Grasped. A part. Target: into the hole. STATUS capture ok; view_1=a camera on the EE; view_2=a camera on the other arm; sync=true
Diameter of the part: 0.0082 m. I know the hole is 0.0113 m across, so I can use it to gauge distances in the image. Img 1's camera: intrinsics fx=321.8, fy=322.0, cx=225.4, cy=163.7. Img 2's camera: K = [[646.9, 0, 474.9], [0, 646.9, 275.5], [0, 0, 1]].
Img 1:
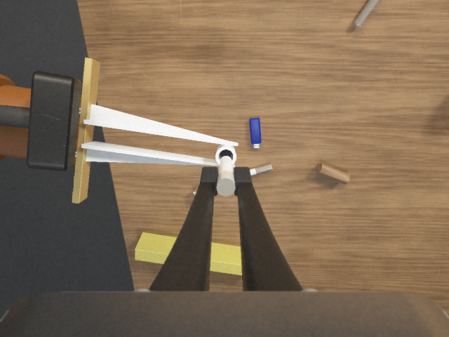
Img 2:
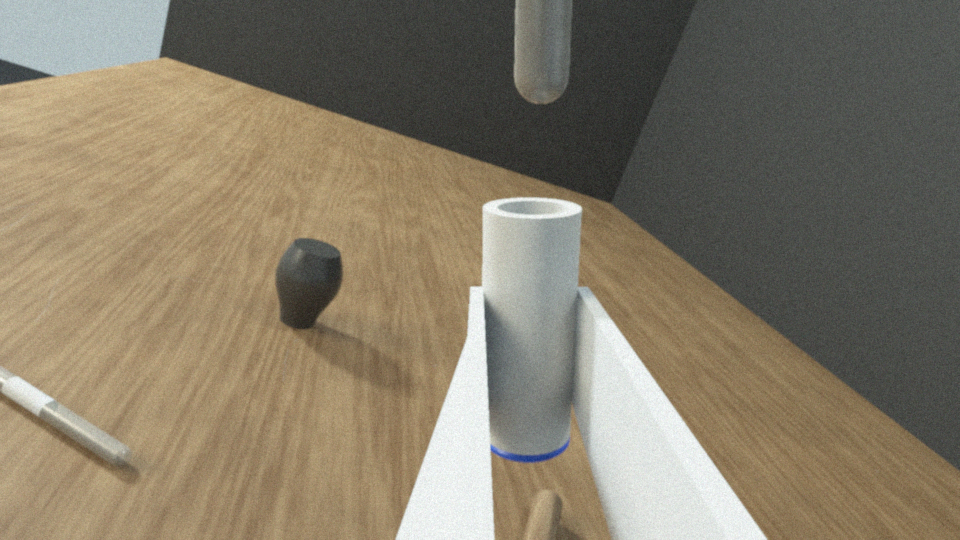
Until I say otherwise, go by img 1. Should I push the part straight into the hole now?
Yes. It's lined up and straight, so guide it straight in.
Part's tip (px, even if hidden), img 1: x=225, y=160
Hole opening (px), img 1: x=225, y=156
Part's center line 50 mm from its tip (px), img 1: x=225, y=172
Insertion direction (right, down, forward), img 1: [0.00, -0.14, 0.99]
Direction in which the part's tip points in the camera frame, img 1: [0.00, -0.14, 0.99]
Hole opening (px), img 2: x=531, y=207
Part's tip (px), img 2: x=540, y=103
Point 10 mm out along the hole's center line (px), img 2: x=533, y=144
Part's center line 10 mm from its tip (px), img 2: x=542, y=34
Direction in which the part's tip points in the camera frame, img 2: [0.00, 0.95, 0.31]
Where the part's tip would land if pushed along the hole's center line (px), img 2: x=537, y=207
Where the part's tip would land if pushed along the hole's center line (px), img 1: x=225, y=158
